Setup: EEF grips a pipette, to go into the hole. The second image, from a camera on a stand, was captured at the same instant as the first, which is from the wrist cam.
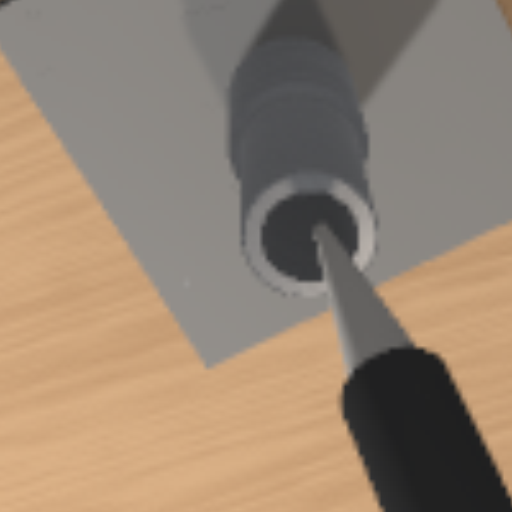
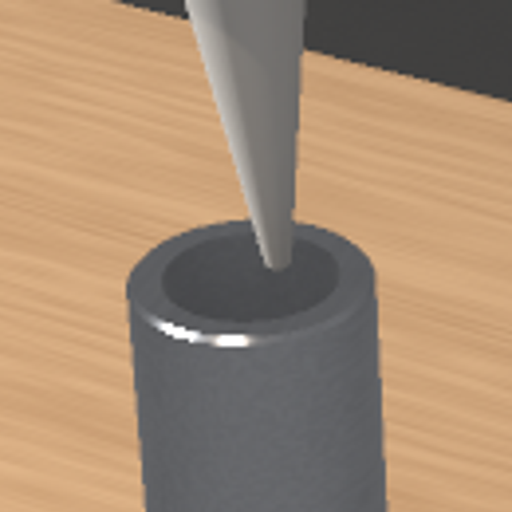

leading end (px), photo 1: (321,230)
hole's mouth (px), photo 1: (310,236)
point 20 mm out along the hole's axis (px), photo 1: (318,304)
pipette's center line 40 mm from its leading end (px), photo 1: (419,445)
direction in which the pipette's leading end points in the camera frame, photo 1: [-0.20, -0.71, 0.68]
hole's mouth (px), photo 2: (250,276)
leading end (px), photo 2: (278,259)
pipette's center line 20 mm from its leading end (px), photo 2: (250,40)
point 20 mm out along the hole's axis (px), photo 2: (232,5)
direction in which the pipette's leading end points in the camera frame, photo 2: [0.04, 0.57, 0.82]
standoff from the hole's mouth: 1.3 mm
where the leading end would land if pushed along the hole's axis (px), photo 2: (279,276)
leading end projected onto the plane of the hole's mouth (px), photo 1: (320,226)

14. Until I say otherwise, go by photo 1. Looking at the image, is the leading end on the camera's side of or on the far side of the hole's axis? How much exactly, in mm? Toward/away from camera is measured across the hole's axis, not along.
camera's side, 1.3 mm

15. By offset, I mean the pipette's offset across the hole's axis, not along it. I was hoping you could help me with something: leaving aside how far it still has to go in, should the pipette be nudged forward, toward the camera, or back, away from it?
back

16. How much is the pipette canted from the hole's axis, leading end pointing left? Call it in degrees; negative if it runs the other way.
10

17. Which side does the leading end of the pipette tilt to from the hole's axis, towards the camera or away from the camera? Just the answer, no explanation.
towards

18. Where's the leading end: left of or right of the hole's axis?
right

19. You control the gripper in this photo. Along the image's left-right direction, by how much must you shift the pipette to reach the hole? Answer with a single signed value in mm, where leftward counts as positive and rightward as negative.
+1.4 mm

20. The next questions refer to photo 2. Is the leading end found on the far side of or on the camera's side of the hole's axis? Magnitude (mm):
camera's side, 0.2 mm
